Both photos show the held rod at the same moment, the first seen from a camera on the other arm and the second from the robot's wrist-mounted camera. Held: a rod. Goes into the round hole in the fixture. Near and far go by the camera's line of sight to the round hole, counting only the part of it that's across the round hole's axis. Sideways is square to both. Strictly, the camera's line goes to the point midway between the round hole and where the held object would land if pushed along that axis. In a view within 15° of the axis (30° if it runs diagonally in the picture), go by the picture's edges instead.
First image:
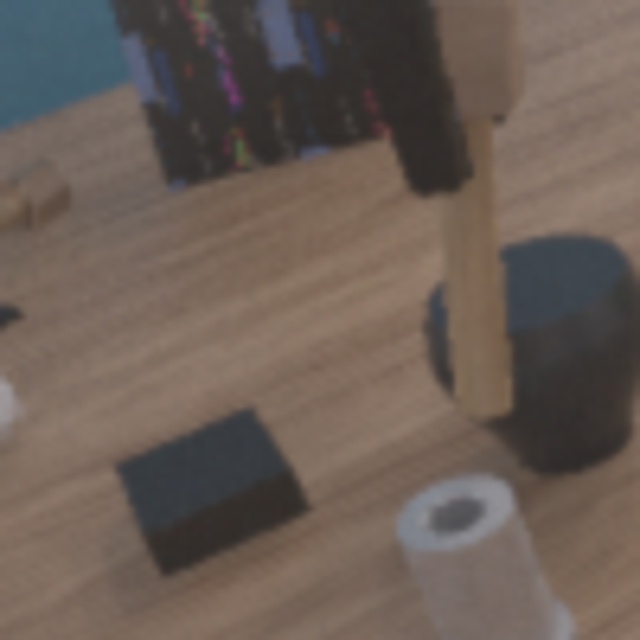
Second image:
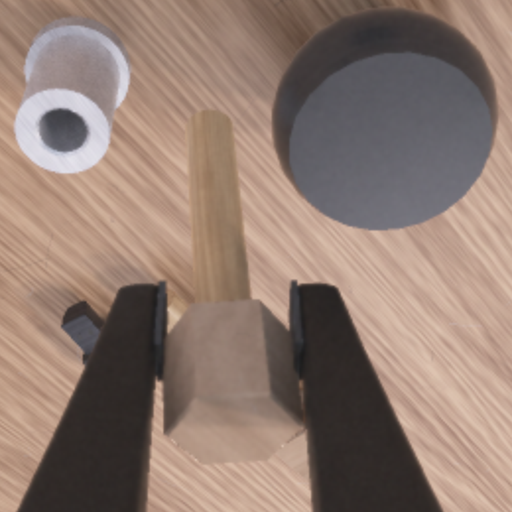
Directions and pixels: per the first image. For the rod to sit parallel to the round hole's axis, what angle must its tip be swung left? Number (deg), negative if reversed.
-11
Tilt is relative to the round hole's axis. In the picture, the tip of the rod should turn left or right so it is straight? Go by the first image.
right
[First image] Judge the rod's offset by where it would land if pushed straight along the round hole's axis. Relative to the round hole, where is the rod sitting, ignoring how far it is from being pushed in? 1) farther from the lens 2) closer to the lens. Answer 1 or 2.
1
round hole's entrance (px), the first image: [454, 512]
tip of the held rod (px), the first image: [484, 404]
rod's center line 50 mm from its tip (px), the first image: [461, 127]
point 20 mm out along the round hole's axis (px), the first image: [414, 405]
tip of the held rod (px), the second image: [209, 128]
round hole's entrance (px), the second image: [62, 132]
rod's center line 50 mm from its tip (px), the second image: [225, 318]
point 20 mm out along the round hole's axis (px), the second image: [49, 184]
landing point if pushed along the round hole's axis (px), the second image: [209, 126]
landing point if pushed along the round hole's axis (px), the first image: [486, 409]
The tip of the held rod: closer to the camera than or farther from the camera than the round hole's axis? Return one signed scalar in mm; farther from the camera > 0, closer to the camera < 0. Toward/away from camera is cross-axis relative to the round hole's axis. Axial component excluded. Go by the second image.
-6.8
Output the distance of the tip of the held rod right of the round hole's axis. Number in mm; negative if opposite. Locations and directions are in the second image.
+29.3
